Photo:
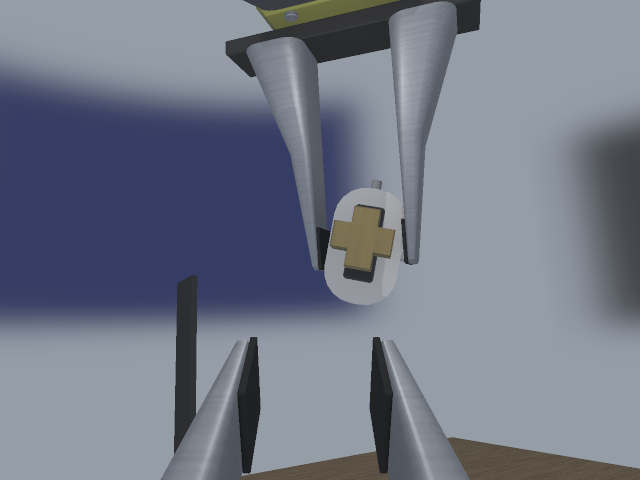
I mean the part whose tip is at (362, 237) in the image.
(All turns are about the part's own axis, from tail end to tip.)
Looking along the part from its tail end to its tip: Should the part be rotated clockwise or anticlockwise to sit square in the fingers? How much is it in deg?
Clockwise, 14°

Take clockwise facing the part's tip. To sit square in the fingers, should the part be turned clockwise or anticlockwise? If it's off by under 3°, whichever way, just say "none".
Anticlockwise

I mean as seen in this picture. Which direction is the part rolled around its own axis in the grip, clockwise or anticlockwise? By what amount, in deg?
Clockwise, 14°
